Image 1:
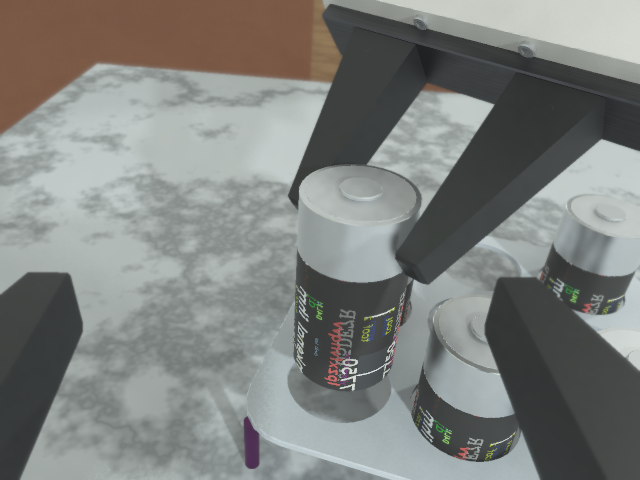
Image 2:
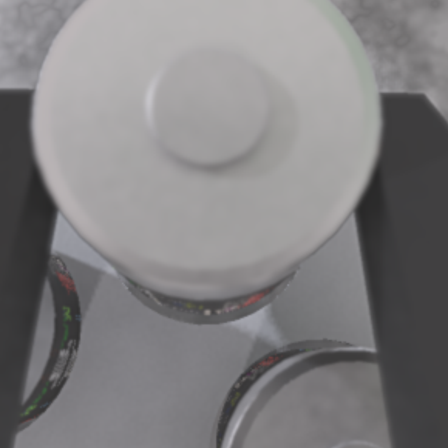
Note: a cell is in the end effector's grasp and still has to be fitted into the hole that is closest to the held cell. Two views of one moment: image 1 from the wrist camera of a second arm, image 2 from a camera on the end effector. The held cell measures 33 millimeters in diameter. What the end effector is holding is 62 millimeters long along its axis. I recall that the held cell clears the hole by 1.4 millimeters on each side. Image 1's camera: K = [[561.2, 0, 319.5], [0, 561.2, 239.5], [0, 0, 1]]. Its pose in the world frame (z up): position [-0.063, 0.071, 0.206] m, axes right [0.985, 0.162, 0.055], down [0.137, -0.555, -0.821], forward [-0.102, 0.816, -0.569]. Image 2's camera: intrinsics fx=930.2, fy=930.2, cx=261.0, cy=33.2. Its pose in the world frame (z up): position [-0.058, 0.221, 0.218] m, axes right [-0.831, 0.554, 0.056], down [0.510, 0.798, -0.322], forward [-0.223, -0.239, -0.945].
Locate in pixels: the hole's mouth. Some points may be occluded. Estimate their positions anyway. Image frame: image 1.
[339, 379]
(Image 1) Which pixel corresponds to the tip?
[343, 352]
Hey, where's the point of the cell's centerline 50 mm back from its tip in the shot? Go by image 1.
[357, 225]
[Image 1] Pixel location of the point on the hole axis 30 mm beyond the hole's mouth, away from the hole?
[346, 313]
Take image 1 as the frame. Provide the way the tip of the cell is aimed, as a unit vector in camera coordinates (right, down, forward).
[-0.05, 0.82, 0.57]
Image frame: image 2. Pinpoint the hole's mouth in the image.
[207, 214]
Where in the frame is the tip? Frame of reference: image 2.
[207, 205]
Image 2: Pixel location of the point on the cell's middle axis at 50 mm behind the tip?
[208, 134]
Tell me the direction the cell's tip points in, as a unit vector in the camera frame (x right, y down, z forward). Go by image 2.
[-0.06, 0.32, 0.94]
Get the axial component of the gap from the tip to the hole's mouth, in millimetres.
12.7 mm
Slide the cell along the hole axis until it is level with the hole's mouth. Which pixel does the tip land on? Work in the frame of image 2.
[207, 216]
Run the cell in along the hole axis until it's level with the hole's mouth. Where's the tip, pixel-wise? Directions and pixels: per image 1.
[340, 378]
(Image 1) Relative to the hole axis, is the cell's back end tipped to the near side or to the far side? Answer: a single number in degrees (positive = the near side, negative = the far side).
0
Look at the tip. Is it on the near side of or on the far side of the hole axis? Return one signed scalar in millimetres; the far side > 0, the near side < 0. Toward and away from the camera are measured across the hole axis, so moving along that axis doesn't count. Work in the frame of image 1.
0.2
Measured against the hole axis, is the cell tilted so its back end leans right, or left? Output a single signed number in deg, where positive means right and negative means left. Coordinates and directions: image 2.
0
